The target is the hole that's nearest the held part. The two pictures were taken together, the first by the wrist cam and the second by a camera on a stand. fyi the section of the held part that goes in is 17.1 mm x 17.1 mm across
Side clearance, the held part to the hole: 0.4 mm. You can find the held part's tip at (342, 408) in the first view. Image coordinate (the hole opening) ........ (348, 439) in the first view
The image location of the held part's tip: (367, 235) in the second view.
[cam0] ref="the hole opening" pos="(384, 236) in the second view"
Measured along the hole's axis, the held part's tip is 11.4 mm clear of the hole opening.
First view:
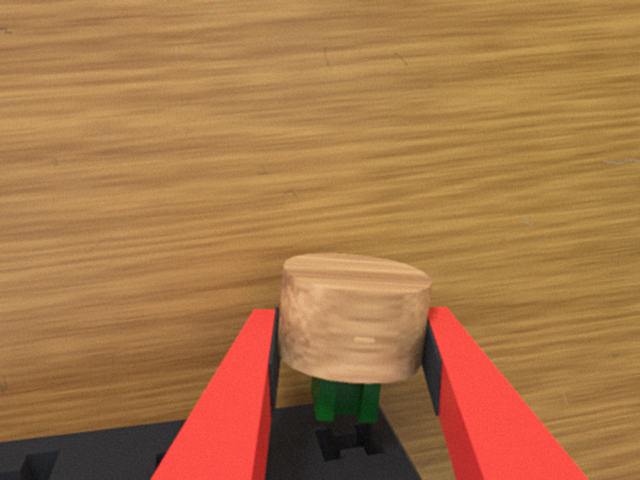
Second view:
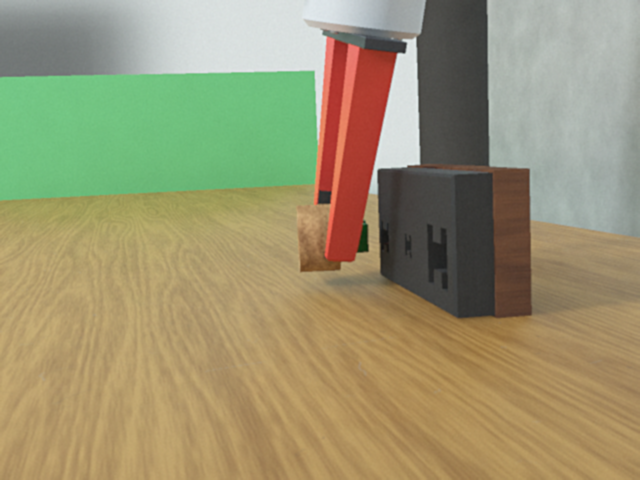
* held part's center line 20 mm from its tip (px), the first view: (349, 344)
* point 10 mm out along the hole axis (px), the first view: (347, 409)
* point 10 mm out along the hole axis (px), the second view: (368, 237)
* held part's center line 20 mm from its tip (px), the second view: (334, 237)
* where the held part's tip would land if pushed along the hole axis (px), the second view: (385, 234)
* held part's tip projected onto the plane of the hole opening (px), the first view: (343, 443)
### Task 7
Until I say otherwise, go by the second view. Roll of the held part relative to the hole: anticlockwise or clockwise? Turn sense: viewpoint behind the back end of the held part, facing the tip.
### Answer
clockwise
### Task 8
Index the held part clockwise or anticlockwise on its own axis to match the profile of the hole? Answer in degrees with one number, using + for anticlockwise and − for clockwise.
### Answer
+4
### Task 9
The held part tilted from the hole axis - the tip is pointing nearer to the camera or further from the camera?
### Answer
nearer
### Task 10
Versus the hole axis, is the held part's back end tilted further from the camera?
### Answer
yes
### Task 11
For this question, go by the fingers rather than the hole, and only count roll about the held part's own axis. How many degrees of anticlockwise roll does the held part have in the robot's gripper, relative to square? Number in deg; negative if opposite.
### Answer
+6
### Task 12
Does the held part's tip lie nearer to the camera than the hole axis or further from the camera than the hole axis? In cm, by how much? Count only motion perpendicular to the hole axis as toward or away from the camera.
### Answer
0.21 cm nearer
